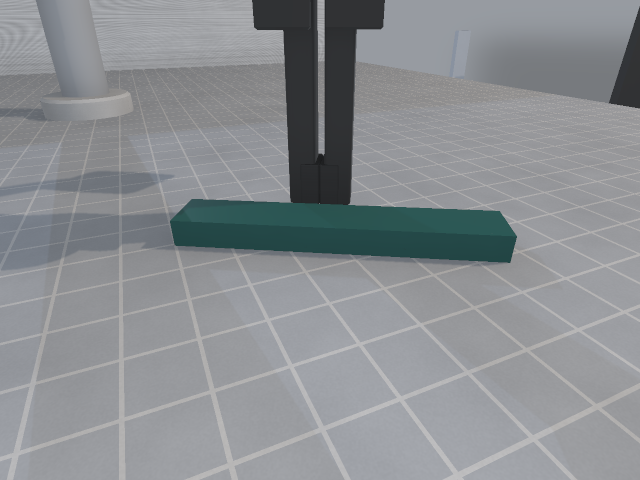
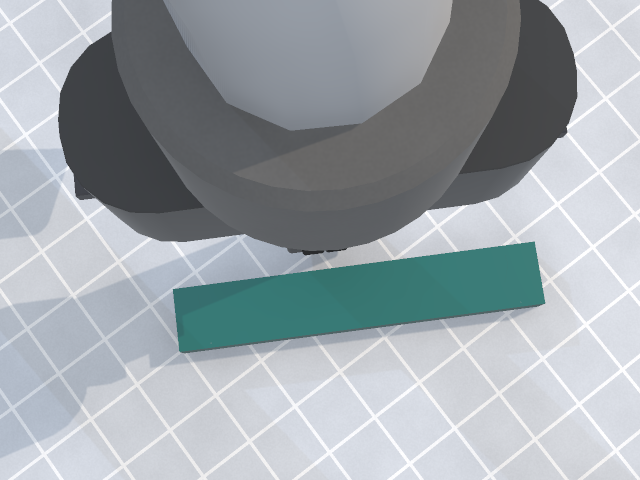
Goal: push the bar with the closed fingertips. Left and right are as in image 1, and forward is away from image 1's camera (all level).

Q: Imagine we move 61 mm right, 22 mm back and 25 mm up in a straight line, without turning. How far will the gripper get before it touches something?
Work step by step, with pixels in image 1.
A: Path of the gripper's tip: (321, 198) to (457, 164)
Height above the table: 8 mm to 33 mm
Nothing is in the way.
Answer: All the way
